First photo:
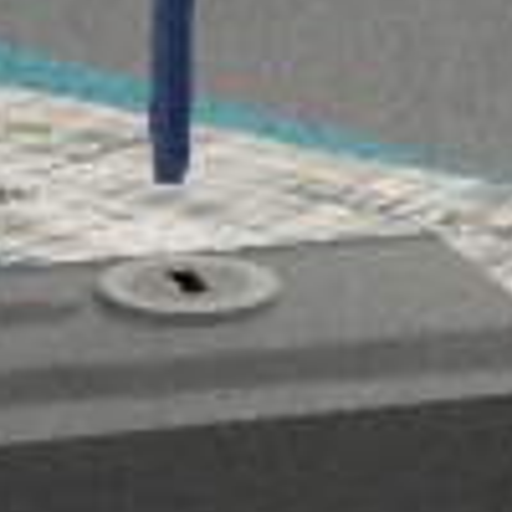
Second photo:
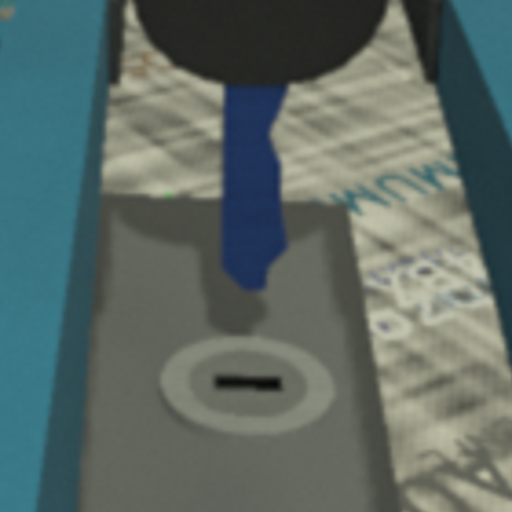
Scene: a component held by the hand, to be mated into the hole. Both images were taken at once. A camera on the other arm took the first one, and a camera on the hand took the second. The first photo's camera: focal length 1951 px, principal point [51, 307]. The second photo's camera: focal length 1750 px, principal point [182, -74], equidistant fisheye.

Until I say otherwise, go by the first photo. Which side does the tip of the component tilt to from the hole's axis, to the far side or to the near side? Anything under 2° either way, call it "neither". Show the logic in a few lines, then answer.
If it were straight, the component would be seen about 74° from end-on
It's seen about 71° from end-on
Its tail end leans 74 - 71 = 3° to the near side, so its tip points to the far side
So: Far side
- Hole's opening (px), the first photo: [188, 282]
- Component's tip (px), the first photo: [167, 181]
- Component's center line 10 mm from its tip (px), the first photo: [169, 90]
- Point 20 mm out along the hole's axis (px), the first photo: [190, 102]
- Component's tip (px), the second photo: [254, 285]
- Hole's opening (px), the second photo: [247, 383]
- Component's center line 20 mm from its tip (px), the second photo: [258, 123]
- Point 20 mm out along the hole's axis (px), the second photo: [260, 230]
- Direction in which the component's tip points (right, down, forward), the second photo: [0.00, 0.94, 0.33]
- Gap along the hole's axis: 11.6 mm
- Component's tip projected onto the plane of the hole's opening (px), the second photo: [247, 371]
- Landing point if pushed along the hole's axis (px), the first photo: [167, 283]
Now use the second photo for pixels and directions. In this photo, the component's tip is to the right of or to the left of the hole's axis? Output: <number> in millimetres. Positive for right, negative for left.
-0.1
